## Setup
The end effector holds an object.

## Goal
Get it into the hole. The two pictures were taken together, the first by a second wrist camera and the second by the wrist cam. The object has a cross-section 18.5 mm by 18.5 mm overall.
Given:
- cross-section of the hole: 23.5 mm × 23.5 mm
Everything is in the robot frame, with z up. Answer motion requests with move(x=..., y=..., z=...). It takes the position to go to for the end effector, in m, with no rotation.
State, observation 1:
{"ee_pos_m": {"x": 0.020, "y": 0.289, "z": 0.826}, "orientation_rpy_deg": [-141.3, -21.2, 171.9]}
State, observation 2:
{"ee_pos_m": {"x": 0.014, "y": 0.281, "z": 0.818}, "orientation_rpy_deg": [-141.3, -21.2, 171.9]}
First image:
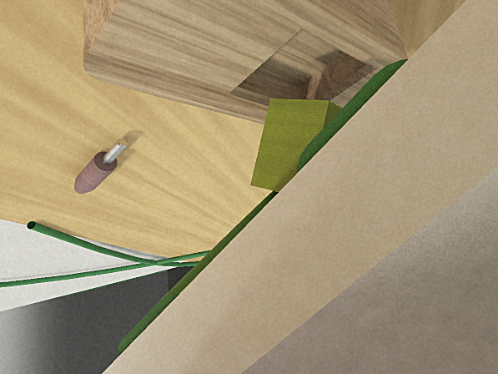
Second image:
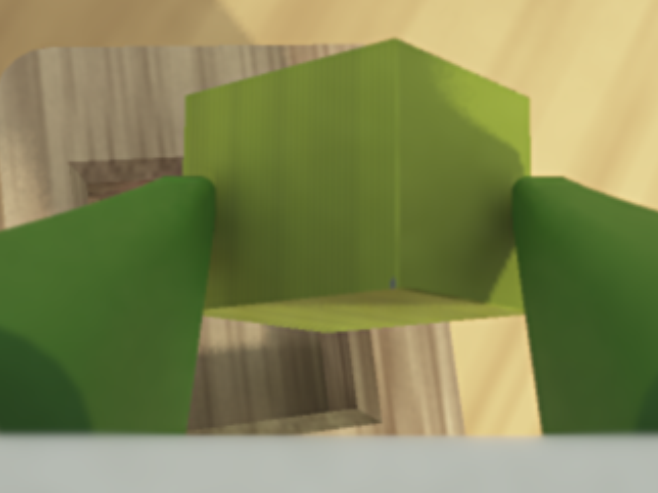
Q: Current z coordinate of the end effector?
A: 0.818 m
